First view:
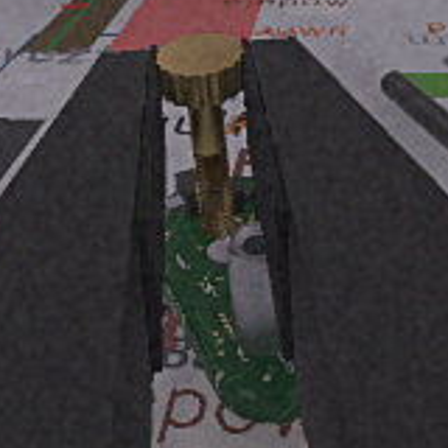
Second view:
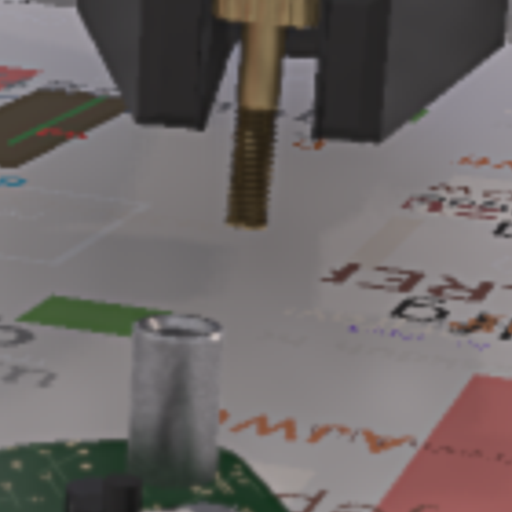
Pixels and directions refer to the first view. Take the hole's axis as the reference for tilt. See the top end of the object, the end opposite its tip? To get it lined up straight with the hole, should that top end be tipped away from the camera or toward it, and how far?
Away from the camera, 4 degrees.
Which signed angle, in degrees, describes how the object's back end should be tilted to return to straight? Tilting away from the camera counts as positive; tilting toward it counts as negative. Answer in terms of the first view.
+4°
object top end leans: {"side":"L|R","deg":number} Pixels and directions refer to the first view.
{"side":"L","deg":2}
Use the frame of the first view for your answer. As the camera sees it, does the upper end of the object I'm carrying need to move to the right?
Yes
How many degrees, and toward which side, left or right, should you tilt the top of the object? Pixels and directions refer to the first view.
2 degrees, right
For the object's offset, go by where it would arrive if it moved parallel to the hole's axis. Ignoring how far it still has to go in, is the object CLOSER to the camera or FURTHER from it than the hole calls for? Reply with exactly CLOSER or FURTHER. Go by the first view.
CLOSER
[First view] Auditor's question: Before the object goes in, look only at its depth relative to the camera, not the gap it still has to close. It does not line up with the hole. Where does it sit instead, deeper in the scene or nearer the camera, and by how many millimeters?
Nearer the camera, 9 mm
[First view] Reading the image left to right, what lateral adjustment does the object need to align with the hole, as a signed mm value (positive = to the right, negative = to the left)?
+6 mm
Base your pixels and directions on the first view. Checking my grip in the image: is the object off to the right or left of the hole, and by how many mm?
Left, 6 mm
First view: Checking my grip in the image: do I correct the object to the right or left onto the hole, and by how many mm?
Right, 6 mm
